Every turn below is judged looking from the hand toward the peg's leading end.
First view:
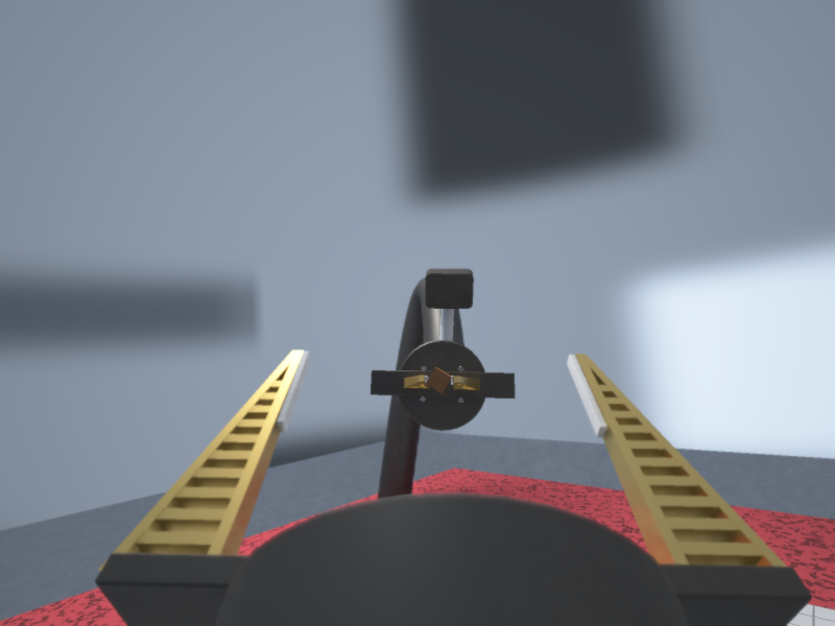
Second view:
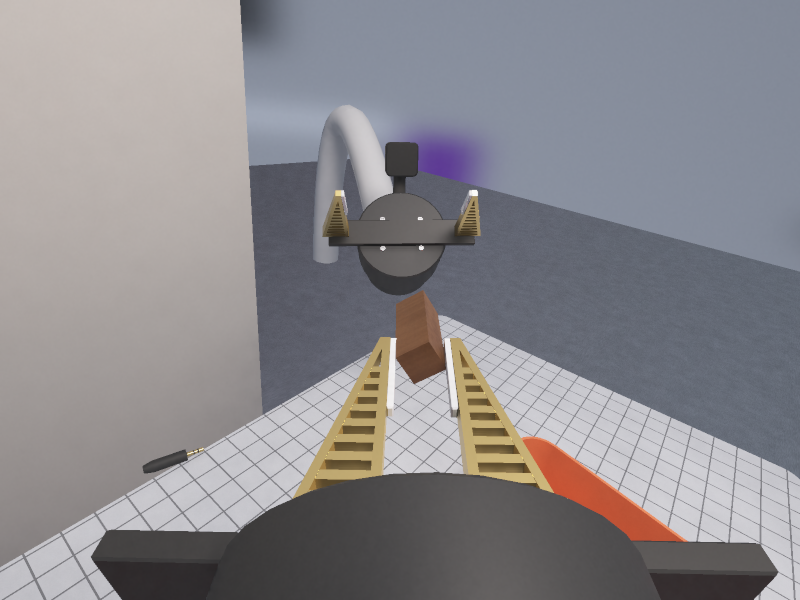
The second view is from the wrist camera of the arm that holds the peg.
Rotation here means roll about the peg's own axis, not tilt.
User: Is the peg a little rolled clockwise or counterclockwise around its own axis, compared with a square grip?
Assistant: Counterclockwise
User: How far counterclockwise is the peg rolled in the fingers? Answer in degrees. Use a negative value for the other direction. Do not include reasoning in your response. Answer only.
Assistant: 30.2
